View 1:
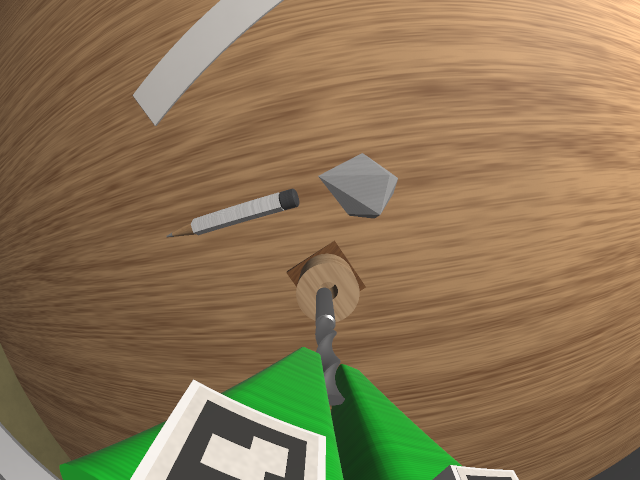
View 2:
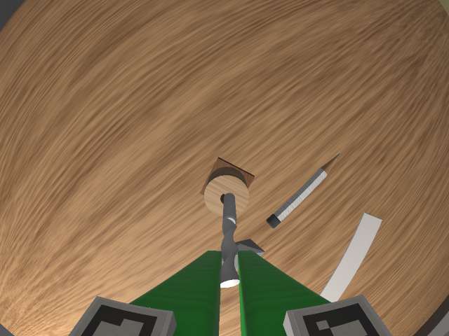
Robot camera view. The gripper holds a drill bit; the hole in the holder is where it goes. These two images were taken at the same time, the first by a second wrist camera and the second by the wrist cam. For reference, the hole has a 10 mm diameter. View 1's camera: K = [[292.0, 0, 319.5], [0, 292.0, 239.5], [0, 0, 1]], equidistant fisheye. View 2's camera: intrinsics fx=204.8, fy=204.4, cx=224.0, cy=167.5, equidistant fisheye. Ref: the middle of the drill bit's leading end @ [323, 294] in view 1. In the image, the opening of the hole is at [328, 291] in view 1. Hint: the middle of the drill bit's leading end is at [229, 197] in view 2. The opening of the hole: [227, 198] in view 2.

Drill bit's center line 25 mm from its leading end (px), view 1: [324, 312]
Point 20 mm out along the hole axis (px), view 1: [329, 304]
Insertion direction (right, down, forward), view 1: [0.00, -0.13, 0.99]
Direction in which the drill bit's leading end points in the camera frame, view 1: [0.00, -0.13, 0.99]
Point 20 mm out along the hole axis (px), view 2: [227, 210]
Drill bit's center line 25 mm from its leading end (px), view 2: [229, 212]
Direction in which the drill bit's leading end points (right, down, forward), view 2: [0.02, -0.23, 0.97]
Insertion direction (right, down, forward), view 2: [0.02, -0.23, 0.97]
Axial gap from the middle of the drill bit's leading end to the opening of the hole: 2 mm
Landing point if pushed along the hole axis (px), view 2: [229, 196]
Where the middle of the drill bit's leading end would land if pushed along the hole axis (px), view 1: [323, 293]

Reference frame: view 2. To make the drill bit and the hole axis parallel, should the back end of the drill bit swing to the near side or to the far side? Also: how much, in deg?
0.0 degrees

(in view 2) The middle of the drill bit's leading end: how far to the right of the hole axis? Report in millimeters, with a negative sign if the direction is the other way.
2

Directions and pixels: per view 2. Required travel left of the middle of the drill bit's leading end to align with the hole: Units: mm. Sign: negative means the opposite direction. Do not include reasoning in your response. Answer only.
2

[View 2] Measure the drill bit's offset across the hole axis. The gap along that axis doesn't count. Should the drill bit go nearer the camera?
No

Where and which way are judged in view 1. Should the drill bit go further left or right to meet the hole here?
right

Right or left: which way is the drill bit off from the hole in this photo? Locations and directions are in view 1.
It's off to the left.
